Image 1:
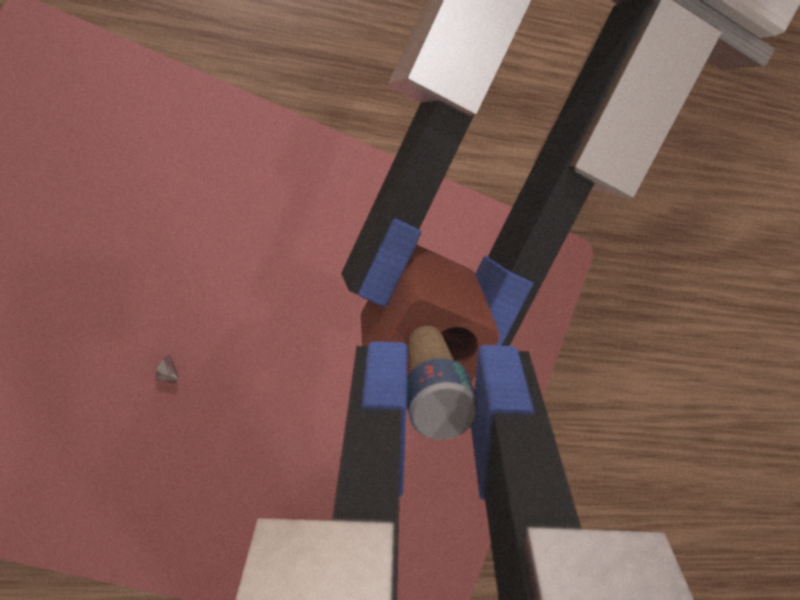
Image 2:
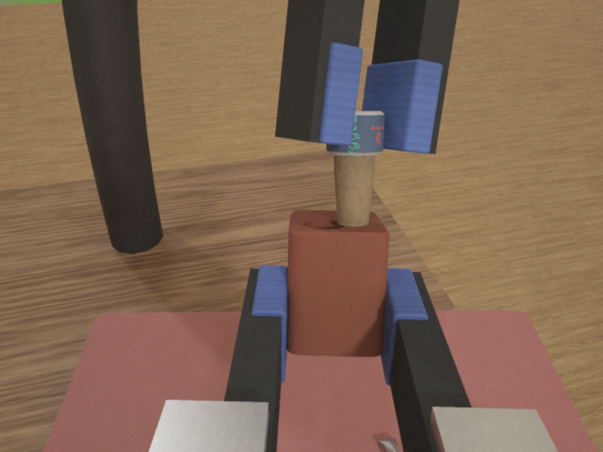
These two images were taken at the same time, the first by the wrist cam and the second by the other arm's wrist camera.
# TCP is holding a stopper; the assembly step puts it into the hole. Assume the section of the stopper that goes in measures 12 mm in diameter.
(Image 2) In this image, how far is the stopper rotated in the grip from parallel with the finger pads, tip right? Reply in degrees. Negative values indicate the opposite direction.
7
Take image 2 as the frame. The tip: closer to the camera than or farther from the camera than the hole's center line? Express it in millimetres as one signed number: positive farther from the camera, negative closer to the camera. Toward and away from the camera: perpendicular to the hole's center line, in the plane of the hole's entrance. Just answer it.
2.3
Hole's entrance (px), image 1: (455, 346)
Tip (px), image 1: (425, 340)
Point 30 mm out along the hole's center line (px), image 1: (473, 411)
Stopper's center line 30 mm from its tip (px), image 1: (442, 405)
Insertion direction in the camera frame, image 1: [-0.07, -0.46, 0.88]
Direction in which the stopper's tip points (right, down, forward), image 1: [-0.09, -0.46, 0.88]
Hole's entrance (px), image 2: (324, 224)
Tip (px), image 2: (352, 223)
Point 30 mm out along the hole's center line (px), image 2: (327, 123)
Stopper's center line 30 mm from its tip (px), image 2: (355, 123)
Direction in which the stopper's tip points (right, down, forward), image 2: [0.00, 0.97, 0.22]
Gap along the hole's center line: 0.2 mm
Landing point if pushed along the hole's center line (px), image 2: (352, 223)
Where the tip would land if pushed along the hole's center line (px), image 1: (425, 340)
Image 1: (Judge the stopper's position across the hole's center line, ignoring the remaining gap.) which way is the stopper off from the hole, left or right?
left
